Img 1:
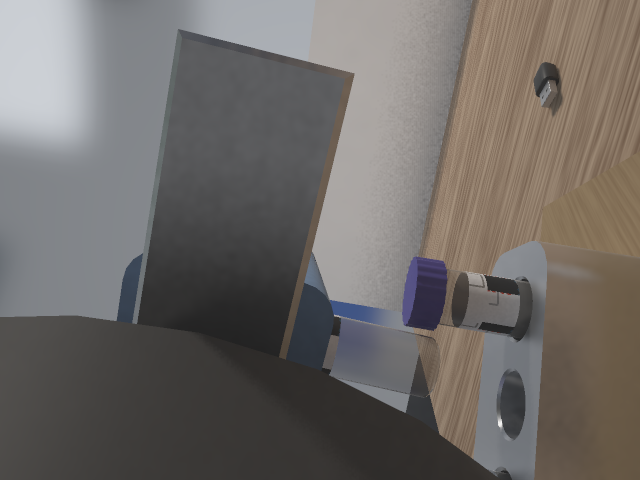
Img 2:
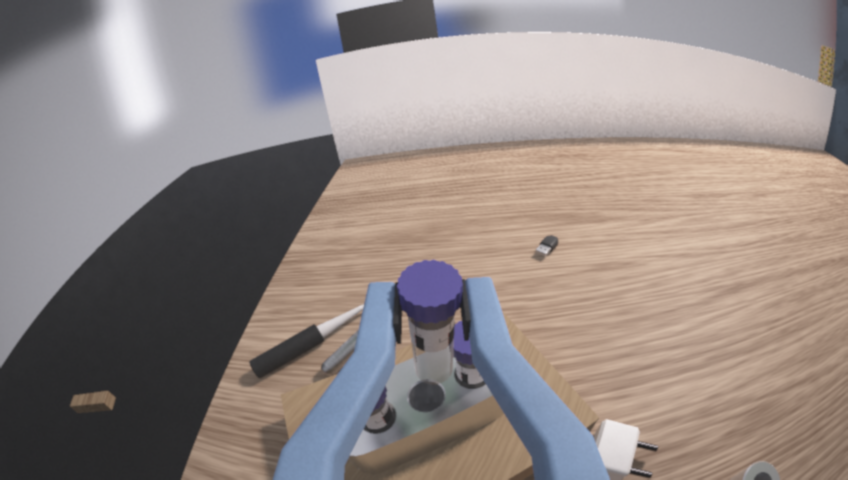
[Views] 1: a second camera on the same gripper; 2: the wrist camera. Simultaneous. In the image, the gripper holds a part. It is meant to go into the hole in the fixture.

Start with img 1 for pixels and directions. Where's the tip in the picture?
(429, 367)
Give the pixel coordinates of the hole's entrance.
(509, 403)
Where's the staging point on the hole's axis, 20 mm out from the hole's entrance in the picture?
(440, 391)
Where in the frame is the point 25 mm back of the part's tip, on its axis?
(346, 348)
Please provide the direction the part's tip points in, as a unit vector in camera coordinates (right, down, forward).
[0.97, 0.23, 0.04]
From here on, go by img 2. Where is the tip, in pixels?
(433, 369)
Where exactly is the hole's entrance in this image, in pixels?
(426, 395)
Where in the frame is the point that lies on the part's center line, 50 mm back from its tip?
(430, 298)
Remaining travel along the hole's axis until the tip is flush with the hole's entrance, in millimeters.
24.6 mm
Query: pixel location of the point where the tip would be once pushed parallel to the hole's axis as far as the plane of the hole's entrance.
(439, 394)
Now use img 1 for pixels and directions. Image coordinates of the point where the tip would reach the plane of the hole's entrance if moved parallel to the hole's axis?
(515, 382)
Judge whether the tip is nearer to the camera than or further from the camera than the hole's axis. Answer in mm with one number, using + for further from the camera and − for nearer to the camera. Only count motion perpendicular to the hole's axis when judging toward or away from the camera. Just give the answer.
-3.1
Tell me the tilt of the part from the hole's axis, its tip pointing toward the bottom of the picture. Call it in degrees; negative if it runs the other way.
2
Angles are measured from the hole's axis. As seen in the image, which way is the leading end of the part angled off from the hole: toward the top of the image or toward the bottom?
bottom
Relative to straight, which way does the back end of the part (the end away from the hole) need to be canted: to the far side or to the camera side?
Far side
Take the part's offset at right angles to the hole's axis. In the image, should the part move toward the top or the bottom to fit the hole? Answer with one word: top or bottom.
bottom
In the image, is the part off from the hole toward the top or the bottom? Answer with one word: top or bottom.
top
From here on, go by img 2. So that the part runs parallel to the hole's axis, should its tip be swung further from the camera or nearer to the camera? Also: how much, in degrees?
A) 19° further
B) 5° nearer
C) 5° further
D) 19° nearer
B
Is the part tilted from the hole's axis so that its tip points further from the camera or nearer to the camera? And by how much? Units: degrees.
Further, 5°
